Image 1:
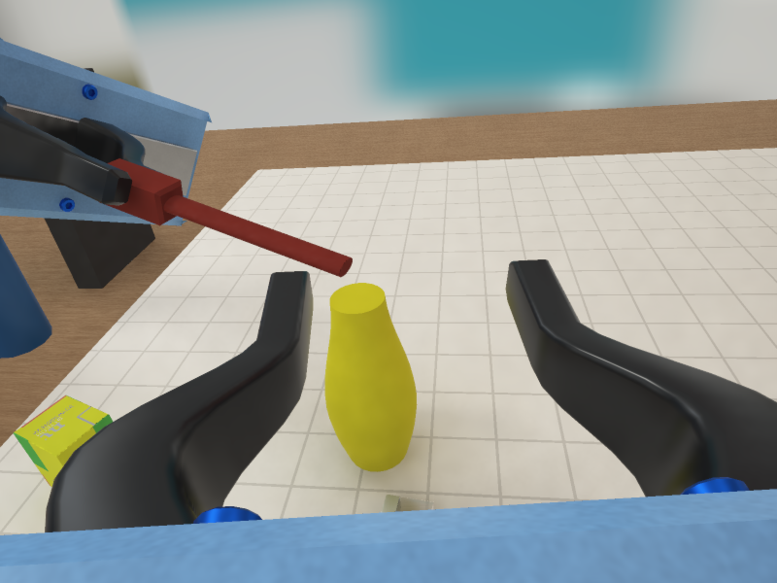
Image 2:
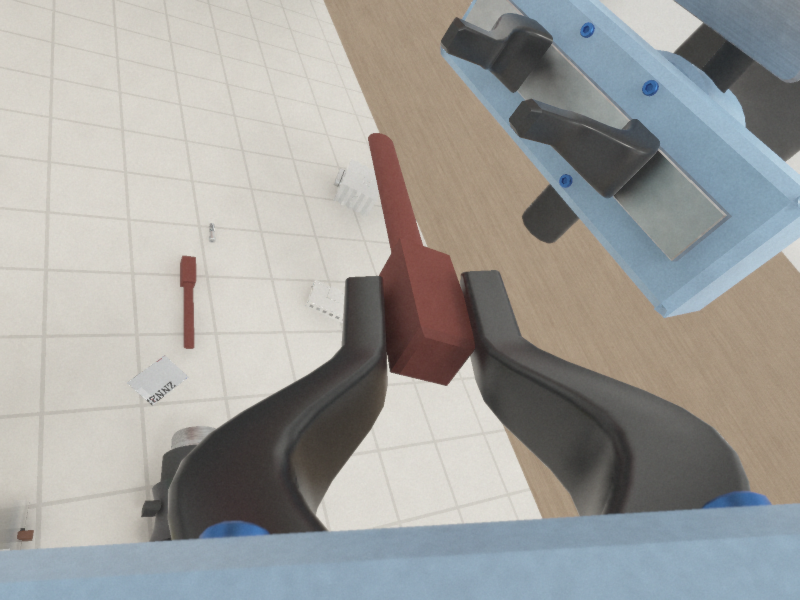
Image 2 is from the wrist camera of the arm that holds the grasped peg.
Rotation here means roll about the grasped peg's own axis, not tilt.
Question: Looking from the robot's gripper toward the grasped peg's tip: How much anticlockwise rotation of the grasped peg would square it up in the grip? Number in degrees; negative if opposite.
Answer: 28

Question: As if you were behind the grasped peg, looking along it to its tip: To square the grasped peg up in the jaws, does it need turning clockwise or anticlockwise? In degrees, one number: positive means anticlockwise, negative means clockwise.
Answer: 28

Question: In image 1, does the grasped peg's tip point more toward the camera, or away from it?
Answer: toward
